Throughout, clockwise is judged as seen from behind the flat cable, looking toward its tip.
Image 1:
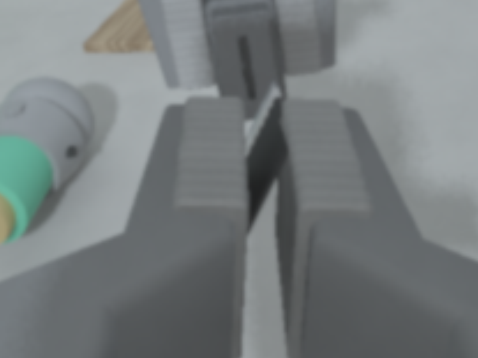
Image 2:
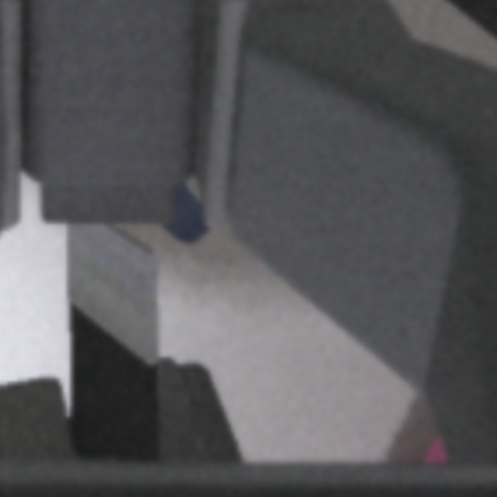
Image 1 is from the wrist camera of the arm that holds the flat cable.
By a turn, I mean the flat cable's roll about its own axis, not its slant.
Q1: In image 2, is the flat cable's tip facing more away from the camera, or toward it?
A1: Toward

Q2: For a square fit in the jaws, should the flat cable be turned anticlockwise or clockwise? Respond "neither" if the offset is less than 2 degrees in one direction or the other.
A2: Anticlockwise

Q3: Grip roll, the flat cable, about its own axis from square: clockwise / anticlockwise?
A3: Clockwise
